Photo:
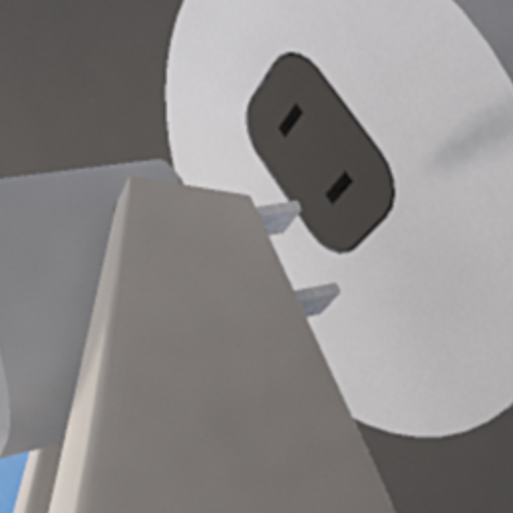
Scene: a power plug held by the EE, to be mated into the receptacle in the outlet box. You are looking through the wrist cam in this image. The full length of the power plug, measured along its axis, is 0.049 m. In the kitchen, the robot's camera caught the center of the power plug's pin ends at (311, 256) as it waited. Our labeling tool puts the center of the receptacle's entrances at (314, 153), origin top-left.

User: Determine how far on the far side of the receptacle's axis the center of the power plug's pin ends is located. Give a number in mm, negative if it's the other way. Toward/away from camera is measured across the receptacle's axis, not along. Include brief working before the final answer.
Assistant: Tip at (311, 256), receptacle at (314, 153)
Gap along the axis ≈ 11.7 mm
Pushed straight in, it lands at (371, 228)
Its miss has a component of 21.1 px closer to the camera
Scale that way ≈ 4.48 px/mm
Offset = 21.1 / 4.48 = 4.7 mm
=> -4.7

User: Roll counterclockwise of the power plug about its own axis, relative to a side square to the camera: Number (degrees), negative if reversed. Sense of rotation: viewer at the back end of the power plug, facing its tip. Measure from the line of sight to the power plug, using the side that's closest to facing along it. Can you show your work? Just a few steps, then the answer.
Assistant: Across its tip, its midline runs from (290, 212) to (332, 303)
Square to the camera, that would run from (300, 204) to (322, 308)
So it's rolled about 24° counterclockwise
=> 24

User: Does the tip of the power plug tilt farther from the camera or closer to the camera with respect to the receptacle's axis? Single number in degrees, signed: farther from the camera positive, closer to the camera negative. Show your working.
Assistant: If it were straight, the power plug would be seen about 53° from end-on
It's seen about 58° from end-on
Its back end leans 58 - 53 = 5° farther from the camera, so its tip points closer to the camera
=> -5

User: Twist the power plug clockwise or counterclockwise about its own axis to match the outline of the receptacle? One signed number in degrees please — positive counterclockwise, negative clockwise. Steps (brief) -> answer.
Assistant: Across its tip, its midline runs from (290, 212) to (332, 303)
Matched to the receptacle, that would run from (291, 211) to (332, 304)
So it's rolled about 2° counterclockwise
=> -2

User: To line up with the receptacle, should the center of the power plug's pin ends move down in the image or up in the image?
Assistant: Up

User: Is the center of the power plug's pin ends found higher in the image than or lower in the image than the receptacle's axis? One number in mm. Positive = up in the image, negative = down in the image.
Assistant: -13.1

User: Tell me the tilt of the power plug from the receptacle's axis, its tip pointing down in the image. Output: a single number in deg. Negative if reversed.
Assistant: 12

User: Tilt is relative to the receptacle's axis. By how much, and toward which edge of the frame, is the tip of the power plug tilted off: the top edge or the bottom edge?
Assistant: 12° toward the bottom edge

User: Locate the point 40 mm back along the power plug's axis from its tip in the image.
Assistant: (29, 306)

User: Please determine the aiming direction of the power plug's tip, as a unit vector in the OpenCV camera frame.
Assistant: [0.92, -0.09, 0.39]

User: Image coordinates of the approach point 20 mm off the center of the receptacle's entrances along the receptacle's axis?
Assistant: (208, 194)

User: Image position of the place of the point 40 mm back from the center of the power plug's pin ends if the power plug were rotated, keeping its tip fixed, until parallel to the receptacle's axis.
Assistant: (56, 372)

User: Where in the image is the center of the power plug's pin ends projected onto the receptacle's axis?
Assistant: (254, 176)
